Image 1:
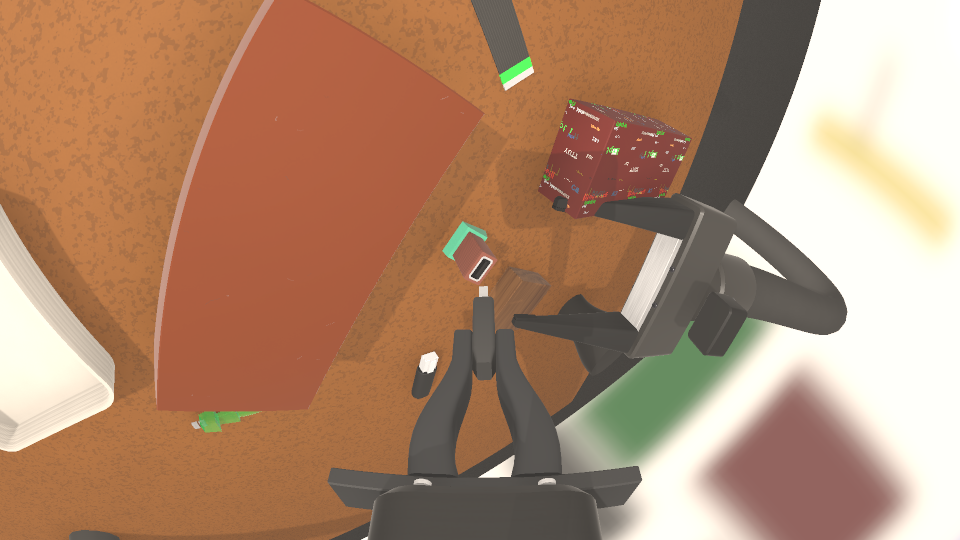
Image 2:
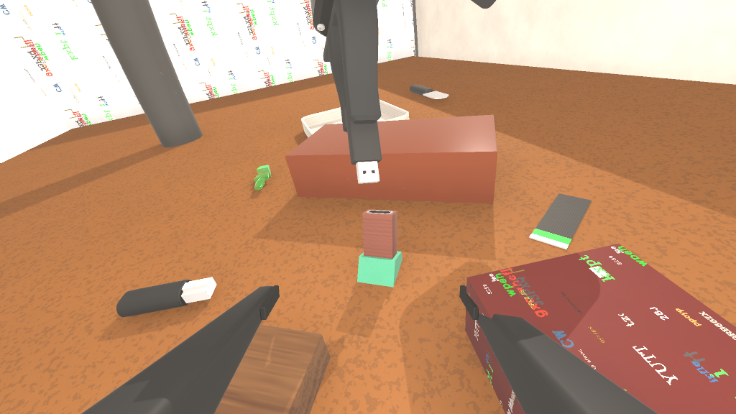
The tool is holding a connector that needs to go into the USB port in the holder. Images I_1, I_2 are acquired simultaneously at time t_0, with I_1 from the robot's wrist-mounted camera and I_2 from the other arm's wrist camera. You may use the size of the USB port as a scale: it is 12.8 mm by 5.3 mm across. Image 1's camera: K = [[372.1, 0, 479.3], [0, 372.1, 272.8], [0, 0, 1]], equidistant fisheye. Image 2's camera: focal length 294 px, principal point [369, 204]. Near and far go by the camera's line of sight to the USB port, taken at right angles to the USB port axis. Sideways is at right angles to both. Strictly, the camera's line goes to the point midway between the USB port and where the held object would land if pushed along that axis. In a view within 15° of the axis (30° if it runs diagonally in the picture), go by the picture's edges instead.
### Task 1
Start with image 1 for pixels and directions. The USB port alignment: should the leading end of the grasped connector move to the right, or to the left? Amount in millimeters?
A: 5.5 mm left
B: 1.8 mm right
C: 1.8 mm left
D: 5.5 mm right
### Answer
D

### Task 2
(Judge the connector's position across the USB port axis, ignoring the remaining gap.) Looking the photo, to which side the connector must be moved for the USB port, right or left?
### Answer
Right

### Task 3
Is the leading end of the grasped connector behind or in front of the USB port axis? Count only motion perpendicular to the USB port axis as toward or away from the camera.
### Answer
Behind

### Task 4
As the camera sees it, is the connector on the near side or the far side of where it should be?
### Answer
the far side

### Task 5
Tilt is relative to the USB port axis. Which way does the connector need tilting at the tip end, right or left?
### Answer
Left

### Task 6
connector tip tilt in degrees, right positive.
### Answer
16

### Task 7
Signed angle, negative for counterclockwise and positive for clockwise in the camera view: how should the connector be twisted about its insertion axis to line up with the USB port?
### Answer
38°

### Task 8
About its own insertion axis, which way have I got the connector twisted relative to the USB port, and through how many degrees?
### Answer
Counterclockwise, through 38 degrees.
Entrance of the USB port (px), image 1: [480, 269]
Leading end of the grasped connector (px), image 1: [483, 295]
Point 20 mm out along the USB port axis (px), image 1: [492, 289]
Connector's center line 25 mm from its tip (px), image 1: [484, 328]
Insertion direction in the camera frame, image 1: [-0.30, -0.51, 0.81]
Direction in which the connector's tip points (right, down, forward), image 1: [0.00, -0.54, 0.84]
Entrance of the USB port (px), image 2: [379, 212]
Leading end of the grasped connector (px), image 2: [369, 182]
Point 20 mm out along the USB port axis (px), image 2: [379, 177]
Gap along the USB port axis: 17.3 mm
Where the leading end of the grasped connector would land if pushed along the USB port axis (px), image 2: [369, 211]
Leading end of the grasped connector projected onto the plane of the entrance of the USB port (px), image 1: [474, 278]
